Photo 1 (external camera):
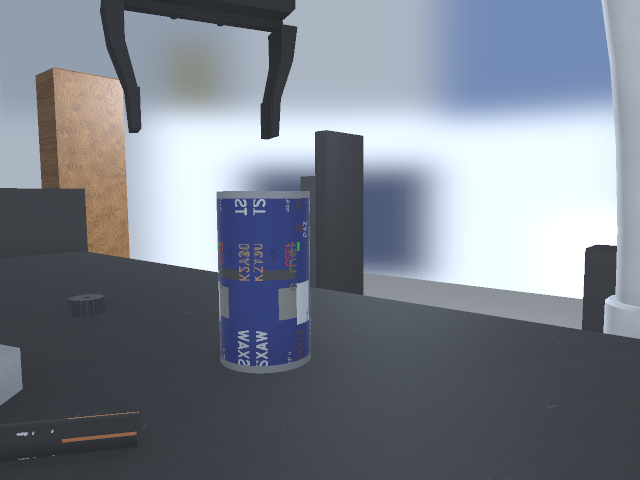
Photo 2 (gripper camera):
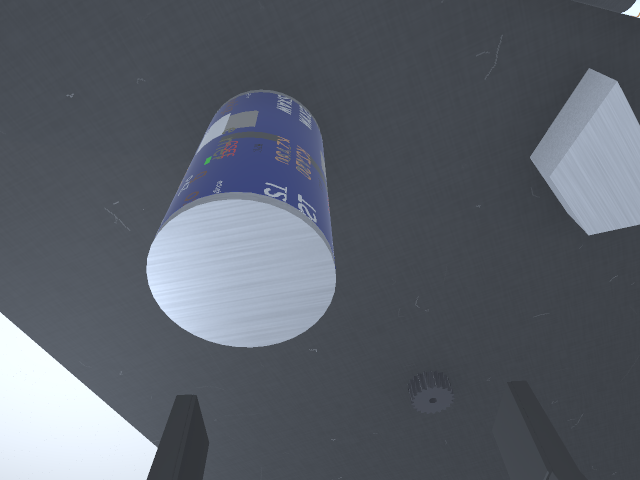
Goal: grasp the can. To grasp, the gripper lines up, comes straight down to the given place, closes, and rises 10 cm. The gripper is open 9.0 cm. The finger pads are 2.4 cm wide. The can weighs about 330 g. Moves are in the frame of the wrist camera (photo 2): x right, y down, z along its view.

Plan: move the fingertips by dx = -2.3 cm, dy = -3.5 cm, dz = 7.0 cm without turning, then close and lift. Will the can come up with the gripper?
No.

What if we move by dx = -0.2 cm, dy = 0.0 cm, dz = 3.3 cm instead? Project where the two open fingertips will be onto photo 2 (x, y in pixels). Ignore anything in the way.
(221, 385) and (460, 375)

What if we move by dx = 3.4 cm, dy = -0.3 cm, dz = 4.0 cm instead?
(317, 370) and (545, 361)
